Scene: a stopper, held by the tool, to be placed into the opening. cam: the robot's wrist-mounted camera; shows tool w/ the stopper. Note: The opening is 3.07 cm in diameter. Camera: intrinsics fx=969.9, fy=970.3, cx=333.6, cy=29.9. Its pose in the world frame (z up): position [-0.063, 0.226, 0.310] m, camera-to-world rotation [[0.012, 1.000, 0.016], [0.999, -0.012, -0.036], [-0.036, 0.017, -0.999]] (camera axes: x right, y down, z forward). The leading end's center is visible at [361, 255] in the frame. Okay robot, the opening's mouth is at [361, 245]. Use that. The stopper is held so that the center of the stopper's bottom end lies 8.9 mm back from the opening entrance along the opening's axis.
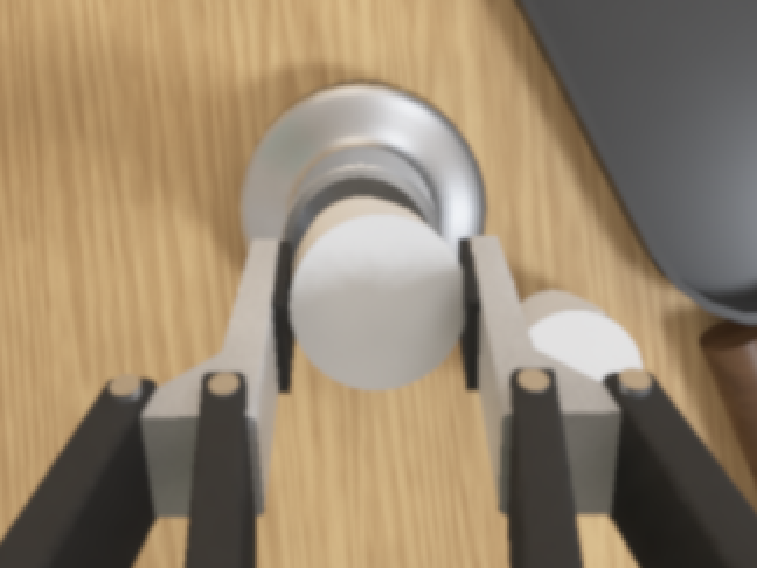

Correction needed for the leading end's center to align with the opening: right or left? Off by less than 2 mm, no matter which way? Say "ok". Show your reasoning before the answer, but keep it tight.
Leading end at [361, 255], opening at [361, 245]
Gap along the axis ≈ 8.9 mm
Pushed straight in, it lands at [361, 245]
Its miss has a component of 0.0 px left
Scale that way ≈ 4.53 px/mm
Offset = 0.0 / 4.53 = 0.0 mm
=> ok
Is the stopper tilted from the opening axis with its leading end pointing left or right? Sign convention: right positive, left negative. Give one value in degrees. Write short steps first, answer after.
Leading end at [361, 255]
30 mm back along its center line: [379, 302]
If it were straight, that would be at [360, 296]
The difference has a component of 19.0 px right
At about 5.53 px/mm, that's 19.0 / 5.53 = 3.4 mm
Its tail end leans asin(3.4 / 30) = 7° that way, so its leading end points left
=> -7
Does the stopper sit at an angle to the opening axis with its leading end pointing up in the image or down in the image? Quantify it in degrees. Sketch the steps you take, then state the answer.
Leading end at [361, 255]
30 mm back along its center line: [379, 302]
If it were straight, that would be at [360, 296]
The difference has a component of 5.4 px down in the image
At about 5.5 px/mm, that's 5.4 / 5.5 = 1.0 mm
Its tail end leans asin(1.0 / 30) = 2° that way, so its leading end points up in the image
=> Up, 2°
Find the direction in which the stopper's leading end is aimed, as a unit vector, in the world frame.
[-0.03, -0.11, -0.99]
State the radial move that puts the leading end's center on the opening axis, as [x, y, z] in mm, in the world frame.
[0.1, 0.0, 0.0]
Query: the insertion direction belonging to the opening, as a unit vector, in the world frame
[0.00, 0.00, -1.00]
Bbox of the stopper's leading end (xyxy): [302, 197, 419, 313]
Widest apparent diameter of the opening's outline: 139 px
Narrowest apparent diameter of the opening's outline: 136 px
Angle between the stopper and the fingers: 21°
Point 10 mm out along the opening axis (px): [361, 257]
